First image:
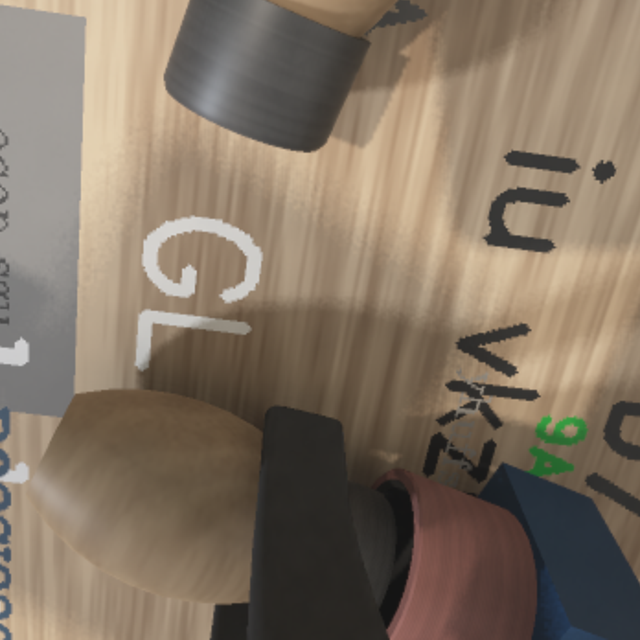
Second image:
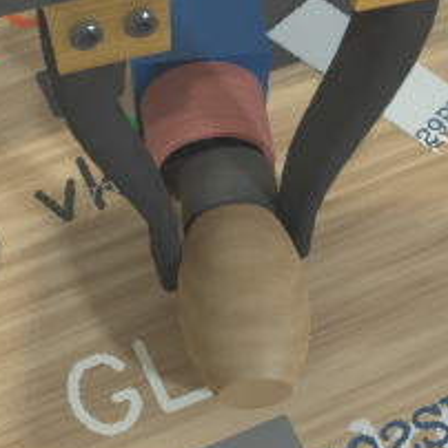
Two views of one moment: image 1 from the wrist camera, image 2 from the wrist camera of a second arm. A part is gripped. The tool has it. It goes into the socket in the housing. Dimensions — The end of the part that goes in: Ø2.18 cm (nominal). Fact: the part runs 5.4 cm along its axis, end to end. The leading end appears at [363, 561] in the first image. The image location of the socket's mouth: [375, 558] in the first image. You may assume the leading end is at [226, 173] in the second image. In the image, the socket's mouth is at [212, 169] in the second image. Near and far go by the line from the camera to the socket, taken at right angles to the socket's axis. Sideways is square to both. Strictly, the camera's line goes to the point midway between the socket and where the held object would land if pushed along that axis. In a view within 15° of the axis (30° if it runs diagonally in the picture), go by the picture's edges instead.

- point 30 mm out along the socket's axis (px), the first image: [202, 494]
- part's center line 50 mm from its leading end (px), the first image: [74, 451]
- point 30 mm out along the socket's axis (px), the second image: [231, 287]
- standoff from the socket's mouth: 0 mm
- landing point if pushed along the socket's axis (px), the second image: [226, 172]
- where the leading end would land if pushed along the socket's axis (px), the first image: [365, 562]
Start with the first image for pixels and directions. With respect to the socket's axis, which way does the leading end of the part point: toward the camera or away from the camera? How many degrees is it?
away, 1°
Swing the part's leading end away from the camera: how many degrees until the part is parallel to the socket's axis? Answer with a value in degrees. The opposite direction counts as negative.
-1
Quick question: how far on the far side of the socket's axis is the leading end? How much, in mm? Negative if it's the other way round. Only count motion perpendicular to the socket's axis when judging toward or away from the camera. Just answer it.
3
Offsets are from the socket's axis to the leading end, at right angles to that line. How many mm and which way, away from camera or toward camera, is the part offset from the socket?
3 mm away from the camera.
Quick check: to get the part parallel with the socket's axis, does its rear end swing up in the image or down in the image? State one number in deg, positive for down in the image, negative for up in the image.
1
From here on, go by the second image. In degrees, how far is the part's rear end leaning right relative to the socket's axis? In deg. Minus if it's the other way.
-1
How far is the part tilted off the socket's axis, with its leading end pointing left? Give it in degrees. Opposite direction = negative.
-1
